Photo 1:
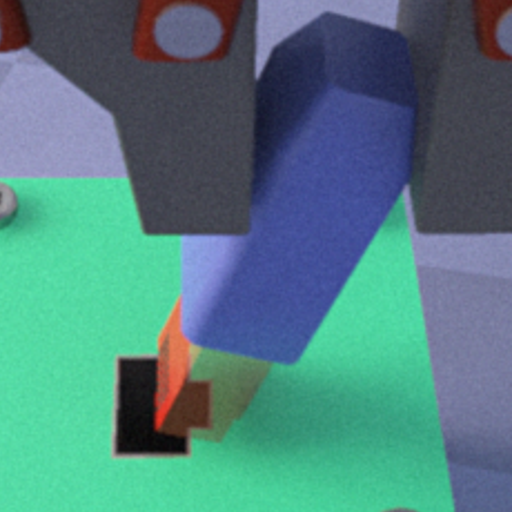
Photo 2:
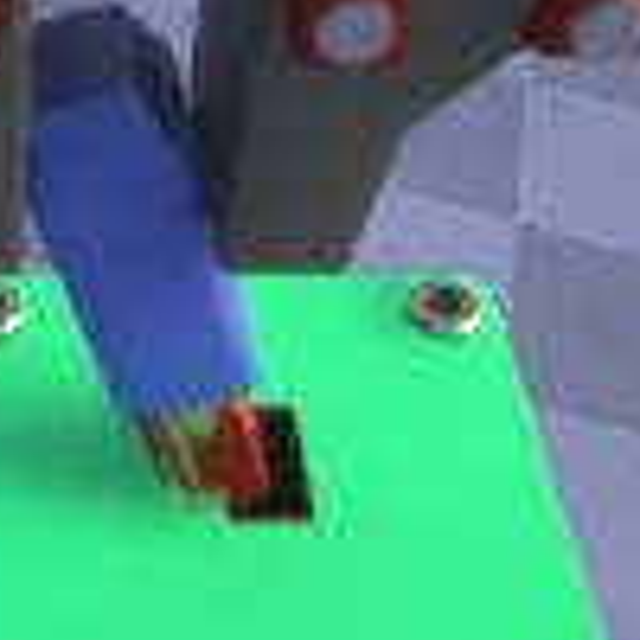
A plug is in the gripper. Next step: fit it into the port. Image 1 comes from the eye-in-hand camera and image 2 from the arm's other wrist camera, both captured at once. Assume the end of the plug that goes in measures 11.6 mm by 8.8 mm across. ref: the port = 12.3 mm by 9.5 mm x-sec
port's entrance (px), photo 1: (152, 404)
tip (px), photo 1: (187, 390)
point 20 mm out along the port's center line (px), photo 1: (148, 272)
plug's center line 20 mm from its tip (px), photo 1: (256, 264)
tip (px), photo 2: (223, 452)
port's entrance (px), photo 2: (263, 462)
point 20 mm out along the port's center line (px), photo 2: (293, 306)
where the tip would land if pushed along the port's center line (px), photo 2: (221, 466)
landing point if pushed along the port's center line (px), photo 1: (187, 402)

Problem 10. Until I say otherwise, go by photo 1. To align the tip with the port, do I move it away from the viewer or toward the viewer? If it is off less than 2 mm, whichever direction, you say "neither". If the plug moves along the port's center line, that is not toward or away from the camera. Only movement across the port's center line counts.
neither

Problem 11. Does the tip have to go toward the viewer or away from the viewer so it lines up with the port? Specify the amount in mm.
0.2 mm toward

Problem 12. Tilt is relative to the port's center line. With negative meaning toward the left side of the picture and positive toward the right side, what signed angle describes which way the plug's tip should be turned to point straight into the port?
+19°

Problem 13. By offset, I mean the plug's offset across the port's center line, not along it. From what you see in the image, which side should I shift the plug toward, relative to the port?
The left

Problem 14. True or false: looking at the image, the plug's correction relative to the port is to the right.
False

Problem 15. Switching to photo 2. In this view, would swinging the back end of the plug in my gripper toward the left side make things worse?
Yes

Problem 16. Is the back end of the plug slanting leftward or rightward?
It slants leftward.
